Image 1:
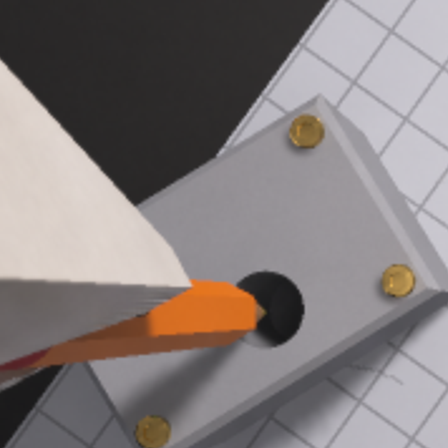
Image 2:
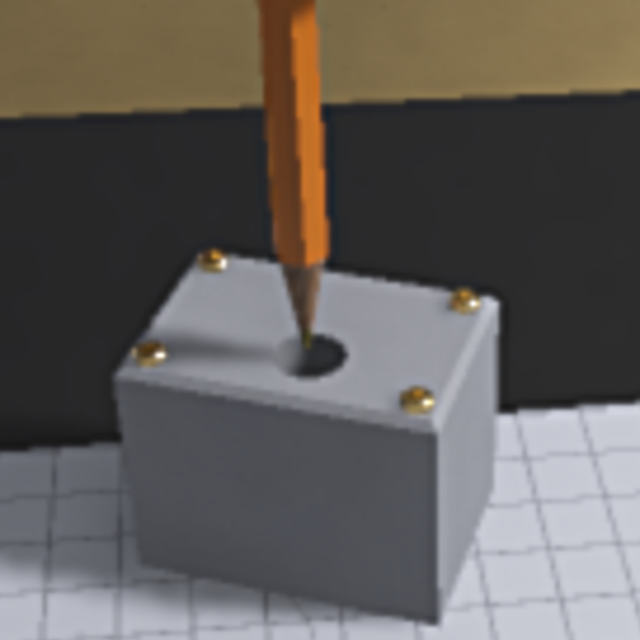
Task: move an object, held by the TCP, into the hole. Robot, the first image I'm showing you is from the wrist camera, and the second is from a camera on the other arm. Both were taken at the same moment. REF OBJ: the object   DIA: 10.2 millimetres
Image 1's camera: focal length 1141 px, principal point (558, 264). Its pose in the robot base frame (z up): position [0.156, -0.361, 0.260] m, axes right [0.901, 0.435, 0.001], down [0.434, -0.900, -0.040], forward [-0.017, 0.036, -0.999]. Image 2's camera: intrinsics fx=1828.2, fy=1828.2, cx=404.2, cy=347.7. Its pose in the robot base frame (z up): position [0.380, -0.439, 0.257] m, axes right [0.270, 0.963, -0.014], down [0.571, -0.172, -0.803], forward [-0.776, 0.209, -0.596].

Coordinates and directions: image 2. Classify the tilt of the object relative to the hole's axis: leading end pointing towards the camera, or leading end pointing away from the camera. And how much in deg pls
0°
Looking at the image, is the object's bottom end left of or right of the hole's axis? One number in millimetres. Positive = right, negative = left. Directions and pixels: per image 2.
0
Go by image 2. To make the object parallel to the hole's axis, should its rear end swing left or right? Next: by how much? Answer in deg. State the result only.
0°
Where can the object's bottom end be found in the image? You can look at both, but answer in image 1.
(262, 313)
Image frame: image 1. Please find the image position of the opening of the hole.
(265, 309)
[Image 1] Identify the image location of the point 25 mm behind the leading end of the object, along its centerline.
(222, 313)
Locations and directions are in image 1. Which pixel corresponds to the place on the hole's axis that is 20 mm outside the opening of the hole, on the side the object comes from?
(234, 309)
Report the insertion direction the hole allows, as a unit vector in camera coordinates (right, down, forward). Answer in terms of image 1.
[0.00, 0.04, 1.00]
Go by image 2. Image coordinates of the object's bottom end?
(306, 349)
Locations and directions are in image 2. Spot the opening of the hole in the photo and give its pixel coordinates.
(309, 355)
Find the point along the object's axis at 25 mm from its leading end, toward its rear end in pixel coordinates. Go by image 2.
(300, 237)
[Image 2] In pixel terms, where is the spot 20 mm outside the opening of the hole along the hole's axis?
(304, 268)
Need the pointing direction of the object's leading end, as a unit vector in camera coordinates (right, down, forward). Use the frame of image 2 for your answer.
[0.02, 0.80, 0.60]
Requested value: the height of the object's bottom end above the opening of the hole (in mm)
2
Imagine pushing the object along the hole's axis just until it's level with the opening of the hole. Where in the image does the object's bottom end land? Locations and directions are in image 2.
(307, 357)
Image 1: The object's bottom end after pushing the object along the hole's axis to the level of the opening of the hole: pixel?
(265, 313)
